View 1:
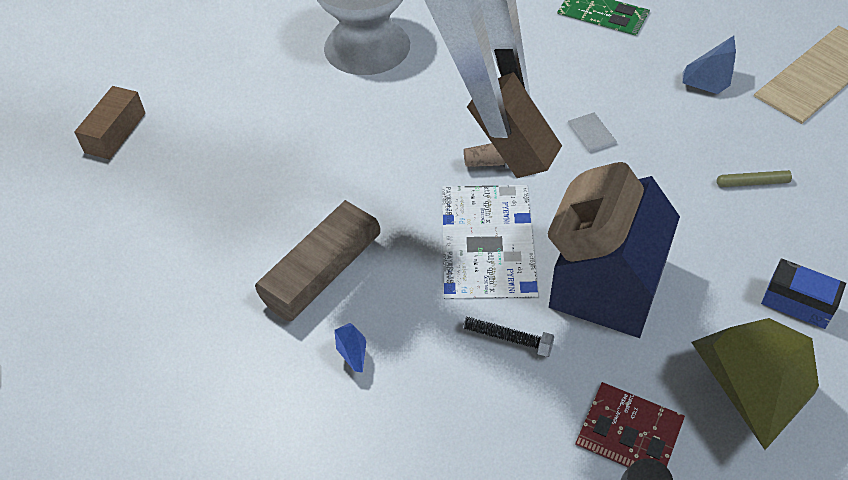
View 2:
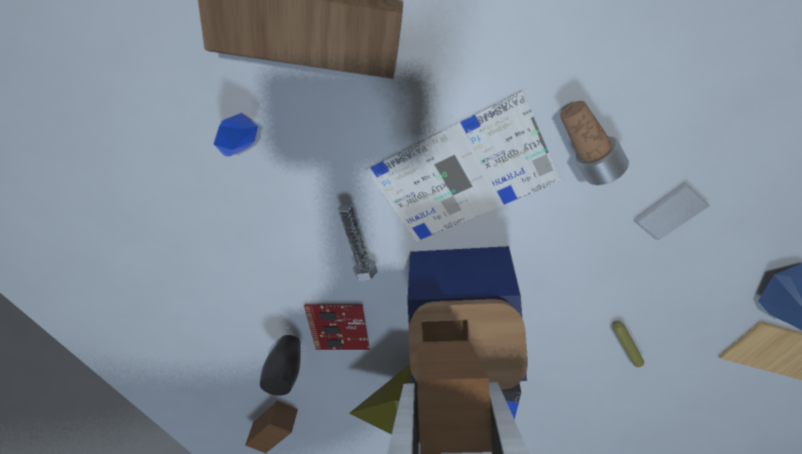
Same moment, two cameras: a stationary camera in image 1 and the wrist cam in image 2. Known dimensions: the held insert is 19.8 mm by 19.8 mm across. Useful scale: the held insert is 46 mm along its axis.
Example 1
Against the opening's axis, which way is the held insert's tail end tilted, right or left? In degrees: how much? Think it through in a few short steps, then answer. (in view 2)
Tip at [445, 367]
30 mm back along its center line: [450, 395]
If it were straight, that would be at [443, 395]
The difference has a component of 6.7 px right
At about 3.2 px/mm, that's 6.7 / 3.2 = 2.1 mm
Its tail end leans asin(2.1 / 30) = 4° that way, so its tip points left
Answer: right, 4°
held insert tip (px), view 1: [539, 162]
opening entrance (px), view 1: [579, 215]
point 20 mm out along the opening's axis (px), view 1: [559, 188]
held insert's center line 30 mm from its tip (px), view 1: [508, 116]
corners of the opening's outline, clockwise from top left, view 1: [569, 204], [603, 196], [590, 226], [556, 233]
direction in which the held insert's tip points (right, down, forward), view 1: [0.57, 0.72, 0.40]
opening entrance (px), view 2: [445, 344]
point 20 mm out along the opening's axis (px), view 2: [445, 354]
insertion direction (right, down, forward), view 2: [0.11, 0.07, 0.99]
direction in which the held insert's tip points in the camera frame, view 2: [0.04, 0.07, 1.00]
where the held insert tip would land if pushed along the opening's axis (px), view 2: [446, 344]
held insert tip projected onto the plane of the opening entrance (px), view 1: [579, 214]
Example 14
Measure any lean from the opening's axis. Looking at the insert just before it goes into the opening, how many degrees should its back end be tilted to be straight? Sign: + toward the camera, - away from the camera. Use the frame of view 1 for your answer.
+3°
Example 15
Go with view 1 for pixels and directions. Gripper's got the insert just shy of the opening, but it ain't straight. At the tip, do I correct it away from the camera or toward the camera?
Away
